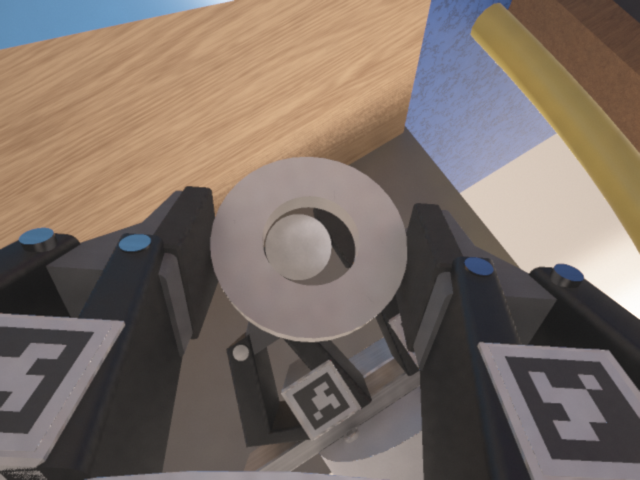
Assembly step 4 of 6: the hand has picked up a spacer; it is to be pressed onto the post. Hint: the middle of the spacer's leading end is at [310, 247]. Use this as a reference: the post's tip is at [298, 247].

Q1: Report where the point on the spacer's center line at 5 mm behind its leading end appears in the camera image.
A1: [311, 239]
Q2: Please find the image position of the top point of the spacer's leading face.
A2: [307, 169]
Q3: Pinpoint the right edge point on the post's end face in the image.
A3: [331, 247]
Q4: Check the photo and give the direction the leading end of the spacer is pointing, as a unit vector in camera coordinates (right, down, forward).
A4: [-0.10, 0.36, 0.93]
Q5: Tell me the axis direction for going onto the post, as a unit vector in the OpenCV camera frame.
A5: [-0.04, -0.03, 1.00]
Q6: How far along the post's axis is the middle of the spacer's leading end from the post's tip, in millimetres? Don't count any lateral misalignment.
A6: Unclear when looking along the axis: roughly 17 to 29 mm. A look from the side would help.
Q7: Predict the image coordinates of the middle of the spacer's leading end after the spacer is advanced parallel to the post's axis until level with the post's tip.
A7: [310, 247]
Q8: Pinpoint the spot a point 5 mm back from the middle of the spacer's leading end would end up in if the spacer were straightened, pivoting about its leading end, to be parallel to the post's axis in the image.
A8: [310, 247]
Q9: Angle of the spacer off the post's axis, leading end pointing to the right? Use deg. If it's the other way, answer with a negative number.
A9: -3.7
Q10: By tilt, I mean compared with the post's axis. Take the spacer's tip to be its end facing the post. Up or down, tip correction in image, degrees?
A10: Up 22.7°
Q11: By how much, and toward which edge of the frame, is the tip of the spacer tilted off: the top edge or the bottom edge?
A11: 22.7° toward the bottom edge
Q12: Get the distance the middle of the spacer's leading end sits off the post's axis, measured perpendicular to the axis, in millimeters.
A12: 3 mm
